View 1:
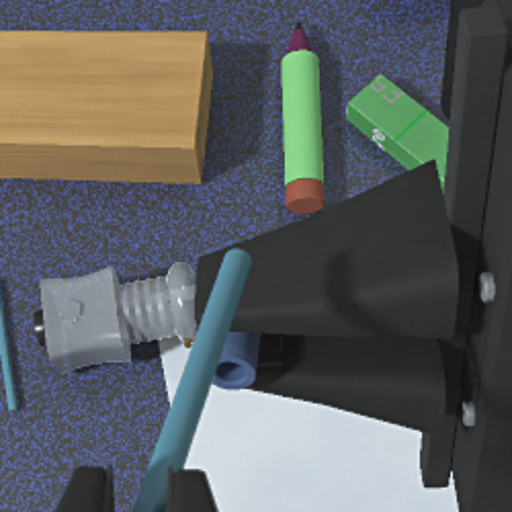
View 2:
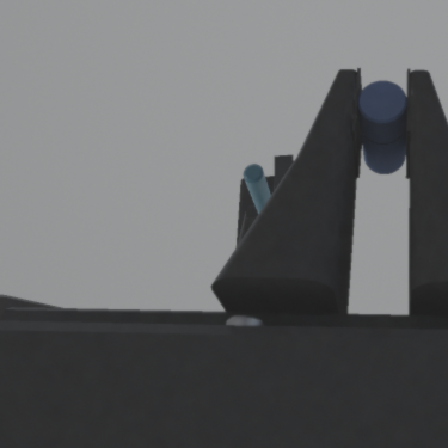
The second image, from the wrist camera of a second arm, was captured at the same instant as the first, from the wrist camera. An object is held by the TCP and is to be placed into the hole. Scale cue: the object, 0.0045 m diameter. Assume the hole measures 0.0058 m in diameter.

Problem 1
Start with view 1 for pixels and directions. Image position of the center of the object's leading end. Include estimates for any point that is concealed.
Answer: [238, 258]
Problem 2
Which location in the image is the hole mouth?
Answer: [229, 373]
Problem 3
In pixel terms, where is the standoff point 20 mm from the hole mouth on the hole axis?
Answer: [216, 458]
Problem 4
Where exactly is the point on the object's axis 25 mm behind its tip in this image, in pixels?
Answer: [204, 358]
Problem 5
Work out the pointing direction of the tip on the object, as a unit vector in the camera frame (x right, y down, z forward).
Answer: [0.27, -0.70, 0.66]
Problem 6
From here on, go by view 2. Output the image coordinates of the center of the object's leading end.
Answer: [253, 172]
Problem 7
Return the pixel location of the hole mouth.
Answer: [384, 154]
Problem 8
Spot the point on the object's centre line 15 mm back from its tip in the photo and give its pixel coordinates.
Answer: [260, 192]
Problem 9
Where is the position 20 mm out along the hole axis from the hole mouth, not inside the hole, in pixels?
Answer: [386, 189]
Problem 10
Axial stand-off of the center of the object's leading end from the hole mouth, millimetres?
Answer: 0.6 mm
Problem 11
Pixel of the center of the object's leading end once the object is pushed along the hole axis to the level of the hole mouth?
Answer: [252, 171]
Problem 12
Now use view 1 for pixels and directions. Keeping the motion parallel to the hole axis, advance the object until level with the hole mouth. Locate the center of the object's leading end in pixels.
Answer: [239, 255]
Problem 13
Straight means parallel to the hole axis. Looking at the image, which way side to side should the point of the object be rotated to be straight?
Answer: Left
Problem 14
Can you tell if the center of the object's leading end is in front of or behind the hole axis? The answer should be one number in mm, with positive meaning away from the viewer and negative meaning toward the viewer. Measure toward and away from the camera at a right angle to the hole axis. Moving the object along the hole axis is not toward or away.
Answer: -30.1
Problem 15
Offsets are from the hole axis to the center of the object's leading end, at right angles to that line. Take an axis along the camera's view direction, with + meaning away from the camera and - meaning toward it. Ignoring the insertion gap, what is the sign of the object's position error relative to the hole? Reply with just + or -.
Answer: -
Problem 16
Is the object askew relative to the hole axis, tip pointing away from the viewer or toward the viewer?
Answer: away
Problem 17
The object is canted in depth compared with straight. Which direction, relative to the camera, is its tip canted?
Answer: Away from the camera
